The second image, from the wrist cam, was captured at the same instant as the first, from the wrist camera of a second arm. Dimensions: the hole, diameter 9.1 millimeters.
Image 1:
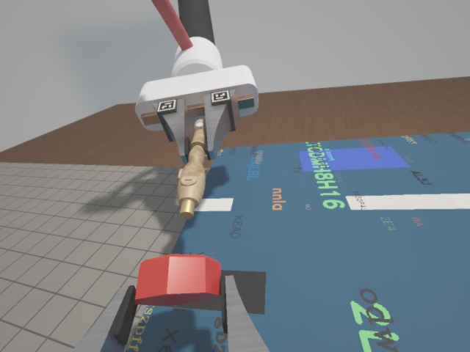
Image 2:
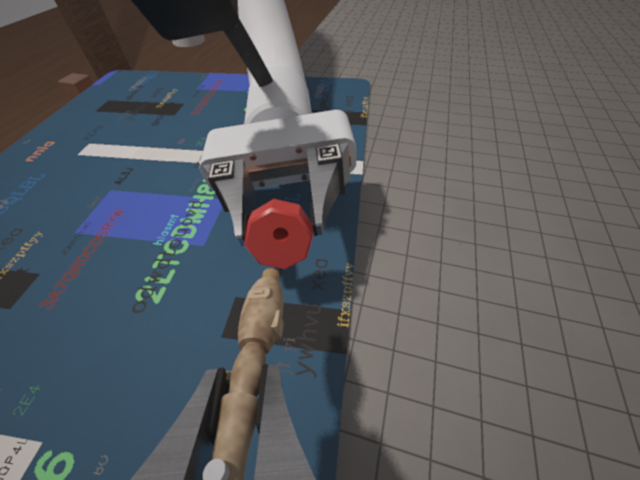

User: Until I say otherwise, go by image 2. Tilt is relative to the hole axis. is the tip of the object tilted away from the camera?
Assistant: no

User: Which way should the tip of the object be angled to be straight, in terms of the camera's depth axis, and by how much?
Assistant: Away from the camera, 11°

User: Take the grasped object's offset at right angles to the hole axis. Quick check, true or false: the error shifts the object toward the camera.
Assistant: False
